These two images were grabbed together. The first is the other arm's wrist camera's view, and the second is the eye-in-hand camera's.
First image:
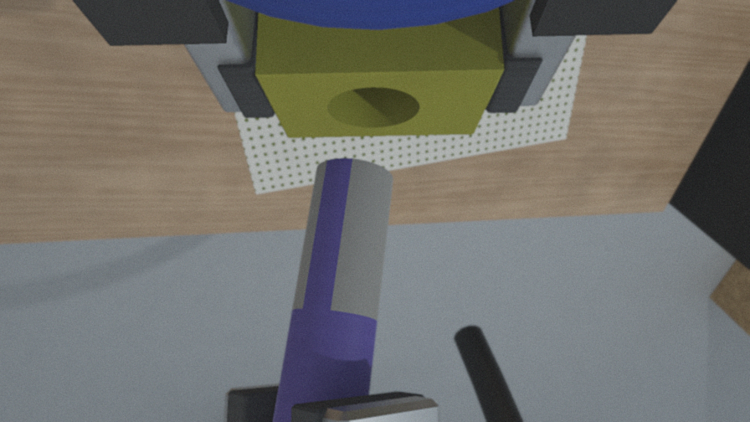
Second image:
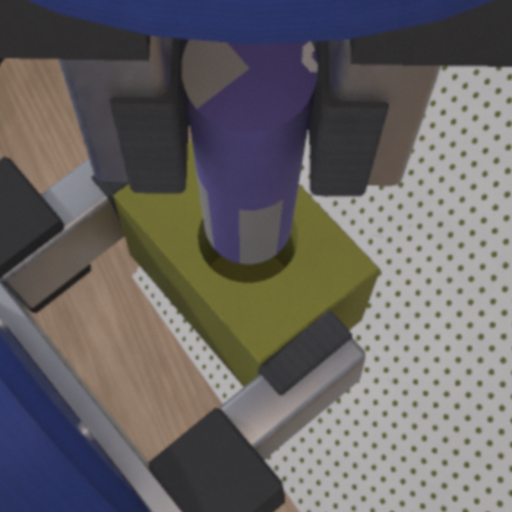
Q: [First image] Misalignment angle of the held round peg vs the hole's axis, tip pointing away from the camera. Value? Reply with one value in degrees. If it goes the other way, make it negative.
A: 6
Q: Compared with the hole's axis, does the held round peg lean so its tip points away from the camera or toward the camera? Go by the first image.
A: away
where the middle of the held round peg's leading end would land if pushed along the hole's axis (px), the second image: (247, 260)
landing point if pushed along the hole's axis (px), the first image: (354, 102)
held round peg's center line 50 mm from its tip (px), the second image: (249, 123)
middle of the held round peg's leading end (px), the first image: (354, 175)
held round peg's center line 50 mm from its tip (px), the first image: (324, 385)
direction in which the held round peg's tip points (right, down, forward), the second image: [0.00, 0.16, 0.99]
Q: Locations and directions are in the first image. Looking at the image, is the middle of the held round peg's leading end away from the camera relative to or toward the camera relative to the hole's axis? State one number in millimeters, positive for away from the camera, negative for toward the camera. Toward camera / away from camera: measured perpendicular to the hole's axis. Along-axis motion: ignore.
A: -4.0
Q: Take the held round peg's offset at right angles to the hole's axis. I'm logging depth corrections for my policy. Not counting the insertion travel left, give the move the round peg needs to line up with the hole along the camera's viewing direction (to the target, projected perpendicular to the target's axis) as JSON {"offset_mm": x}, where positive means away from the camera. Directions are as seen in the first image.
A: {"offset_mm": 4.0}
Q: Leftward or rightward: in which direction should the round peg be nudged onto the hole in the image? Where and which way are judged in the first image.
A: Rightward
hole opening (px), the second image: (247, 236)
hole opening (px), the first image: (373, 109)
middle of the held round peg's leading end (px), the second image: (248, 221)
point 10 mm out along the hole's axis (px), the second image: (248, 217)
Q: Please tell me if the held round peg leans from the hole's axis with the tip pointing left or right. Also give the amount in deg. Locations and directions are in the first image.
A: right, 7°
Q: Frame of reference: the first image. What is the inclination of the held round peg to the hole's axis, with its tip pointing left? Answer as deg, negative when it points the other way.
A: -7
